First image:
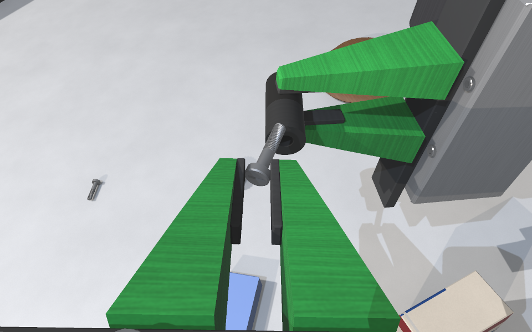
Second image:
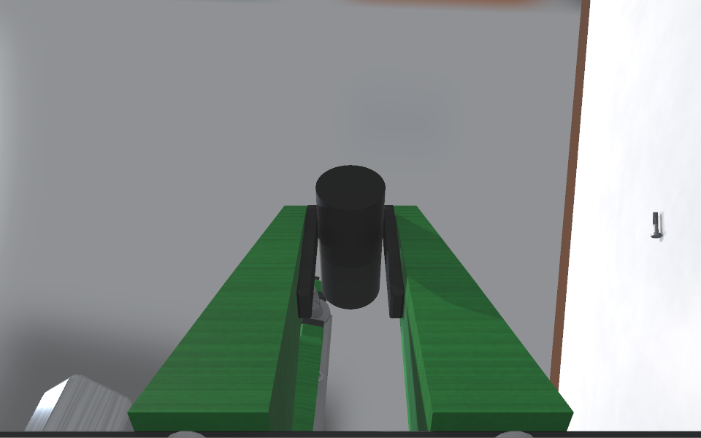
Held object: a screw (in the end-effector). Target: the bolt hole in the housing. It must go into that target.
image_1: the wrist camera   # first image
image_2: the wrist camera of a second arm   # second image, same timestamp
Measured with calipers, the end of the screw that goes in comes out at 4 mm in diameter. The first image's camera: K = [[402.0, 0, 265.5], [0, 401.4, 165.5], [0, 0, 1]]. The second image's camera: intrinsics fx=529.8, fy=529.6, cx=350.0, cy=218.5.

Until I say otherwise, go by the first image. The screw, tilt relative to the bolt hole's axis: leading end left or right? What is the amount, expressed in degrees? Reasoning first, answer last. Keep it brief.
Leading end at (280, 127)
20 mm back along its center line: (258, 174)
If it were straight, that would be at (281, 176)
The difference has a component of 23.4 px left
At about 3.5 px/mm, that's 23.4 / 3.5 = 6.7 mm
Its back end leans asin(6.7 / 20) = 20° that way, so its leading end points right
Final answer: 20° right

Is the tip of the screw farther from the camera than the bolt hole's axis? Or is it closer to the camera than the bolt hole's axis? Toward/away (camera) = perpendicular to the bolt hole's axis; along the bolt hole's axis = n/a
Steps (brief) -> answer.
The first image: leading end at (280, 127), bolt hole at (285, 141)
The second image: leading end at (307, 288), bolt hole at (350, 285)
Let g be the gap along the axis, d the offset away from the first image's camera, and s the offset to the right in the first image
s ≈ -1.6 mm
In the first image it looks -4.4 mm out along the axis: 0.71 g + 0.7 d + 0.01 s = -4.4
In the second image it looks -10.7 mm across the axis (right is positive): 0.99 d - 0.13 s = -10.7
Solving: g = 4.7 mm, d = -11.0 mm
Final answer: closer
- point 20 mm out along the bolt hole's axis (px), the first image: (287, 187)
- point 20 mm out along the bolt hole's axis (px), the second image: (350, 334)
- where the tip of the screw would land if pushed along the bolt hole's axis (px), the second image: (306, 276)
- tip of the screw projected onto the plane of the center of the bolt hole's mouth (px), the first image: (279, 117)

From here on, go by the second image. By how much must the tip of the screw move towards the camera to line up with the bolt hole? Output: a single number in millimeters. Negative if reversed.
3.7

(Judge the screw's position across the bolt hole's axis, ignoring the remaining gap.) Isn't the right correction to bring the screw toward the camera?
Yes
